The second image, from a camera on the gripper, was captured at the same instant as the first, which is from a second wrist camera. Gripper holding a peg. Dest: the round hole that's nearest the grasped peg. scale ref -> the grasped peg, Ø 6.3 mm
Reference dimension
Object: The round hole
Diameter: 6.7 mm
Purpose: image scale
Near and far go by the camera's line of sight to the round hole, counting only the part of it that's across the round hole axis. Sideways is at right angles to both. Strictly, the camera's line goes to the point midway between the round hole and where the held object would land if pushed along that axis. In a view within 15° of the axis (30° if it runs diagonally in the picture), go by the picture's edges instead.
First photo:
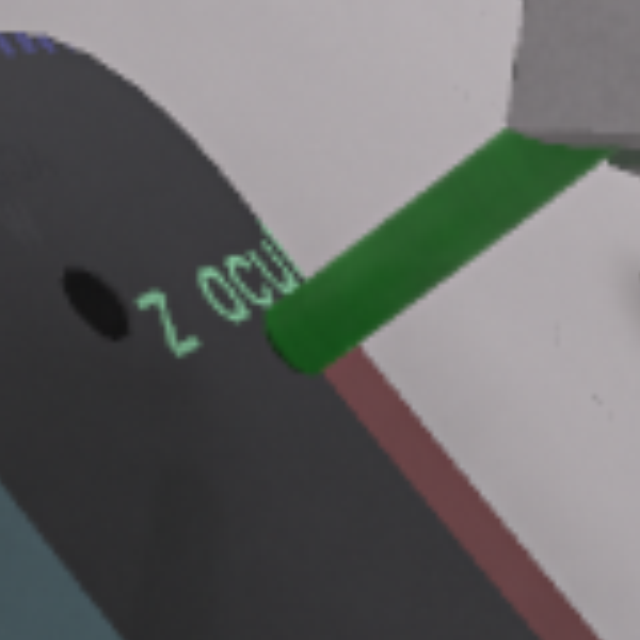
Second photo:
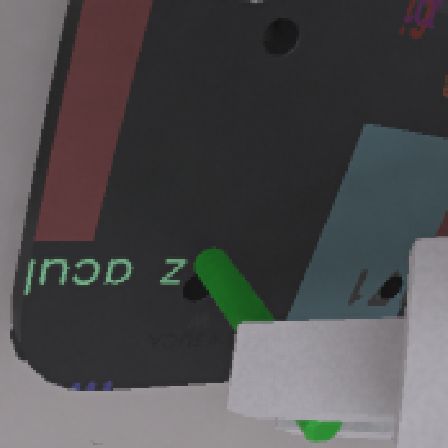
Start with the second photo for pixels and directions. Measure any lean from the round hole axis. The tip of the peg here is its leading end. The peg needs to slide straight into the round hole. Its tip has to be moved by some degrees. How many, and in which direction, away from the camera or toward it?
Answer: 3.9 degrees, toward the camera.

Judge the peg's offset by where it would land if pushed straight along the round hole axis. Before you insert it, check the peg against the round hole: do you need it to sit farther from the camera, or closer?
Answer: Farther

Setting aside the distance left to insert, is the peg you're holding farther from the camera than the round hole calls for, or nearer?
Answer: Nearer

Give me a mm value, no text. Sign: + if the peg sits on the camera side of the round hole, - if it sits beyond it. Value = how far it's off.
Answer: 12
